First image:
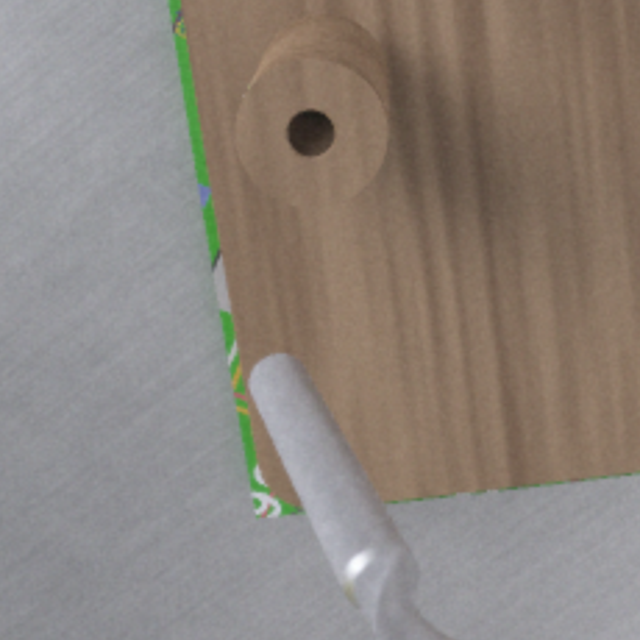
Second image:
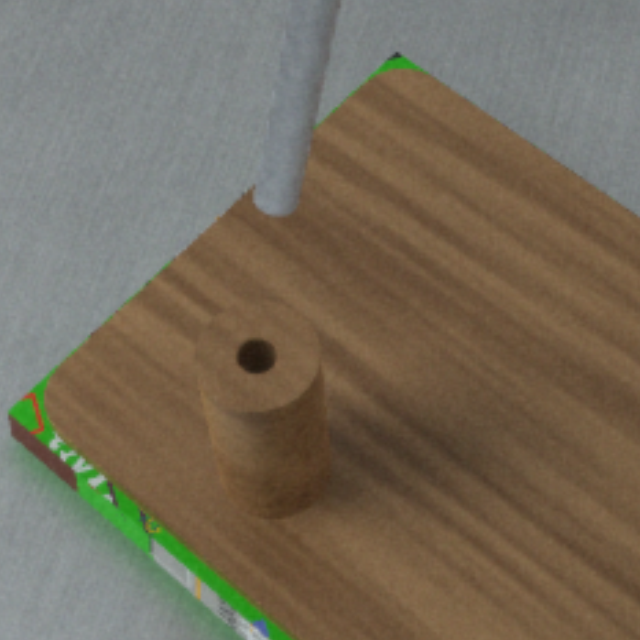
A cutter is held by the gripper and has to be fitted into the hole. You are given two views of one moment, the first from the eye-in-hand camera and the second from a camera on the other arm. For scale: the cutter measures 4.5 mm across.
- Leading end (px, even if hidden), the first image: (277, 379)
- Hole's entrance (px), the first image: (311, 134)
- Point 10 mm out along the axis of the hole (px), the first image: (305, 157)
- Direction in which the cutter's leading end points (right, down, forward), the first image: [-0.26, -0.34, 0.90]
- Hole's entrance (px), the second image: (257, 355)
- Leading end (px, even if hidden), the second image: (275, 202)
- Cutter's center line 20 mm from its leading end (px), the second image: (305, 49)
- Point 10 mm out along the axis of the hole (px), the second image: (250, 313)
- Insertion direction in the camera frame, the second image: [0.10, 0.45, 0.89]
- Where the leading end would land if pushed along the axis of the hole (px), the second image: (300, 406)
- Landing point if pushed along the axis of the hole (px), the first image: (307, 219)
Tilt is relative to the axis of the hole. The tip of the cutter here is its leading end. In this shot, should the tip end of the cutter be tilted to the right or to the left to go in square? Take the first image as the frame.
It should be tilted to the right.
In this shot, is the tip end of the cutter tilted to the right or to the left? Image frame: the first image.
It's tilted to the left.
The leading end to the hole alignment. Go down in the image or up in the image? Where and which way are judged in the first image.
Up
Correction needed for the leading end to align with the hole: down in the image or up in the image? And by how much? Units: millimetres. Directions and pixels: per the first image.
Up, 8.9 mm
